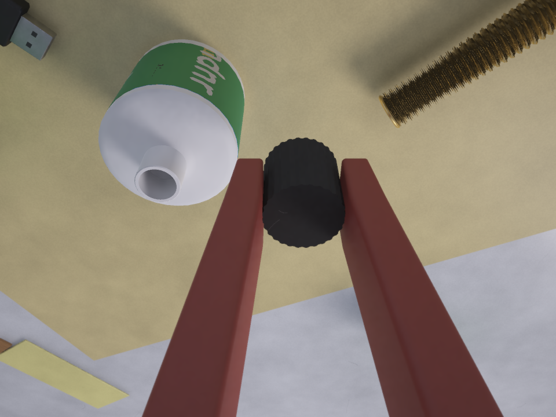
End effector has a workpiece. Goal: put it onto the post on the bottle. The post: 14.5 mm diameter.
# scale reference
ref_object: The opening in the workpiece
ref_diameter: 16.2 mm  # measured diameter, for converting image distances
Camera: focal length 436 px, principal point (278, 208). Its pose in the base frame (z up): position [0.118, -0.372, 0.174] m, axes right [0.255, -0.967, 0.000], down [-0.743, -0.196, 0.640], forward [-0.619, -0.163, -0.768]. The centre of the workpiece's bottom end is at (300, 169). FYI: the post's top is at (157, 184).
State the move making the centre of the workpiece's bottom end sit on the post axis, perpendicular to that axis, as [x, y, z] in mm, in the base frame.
[-18.5, 41.2, 0.0]
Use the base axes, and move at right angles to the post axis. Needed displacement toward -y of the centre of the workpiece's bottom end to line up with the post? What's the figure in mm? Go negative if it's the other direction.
-41.2
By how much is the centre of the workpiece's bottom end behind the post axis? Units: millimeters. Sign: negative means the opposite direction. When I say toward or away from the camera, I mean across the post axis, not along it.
-15.9
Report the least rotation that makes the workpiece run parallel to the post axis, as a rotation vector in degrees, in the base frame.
[0, 0, 0]
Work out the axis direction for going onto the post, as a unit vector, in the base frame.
[0.00, 0.00, -1.00]
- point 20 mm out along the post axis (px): (142, 227)
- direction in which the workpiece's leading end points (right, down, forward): [0.00, -0.64, 0.77]
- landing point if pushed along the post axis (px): (300, 165)
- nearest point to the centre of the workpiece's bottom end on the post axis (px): (156, 188)
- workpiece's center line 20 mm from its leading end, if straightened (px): (303, 212)
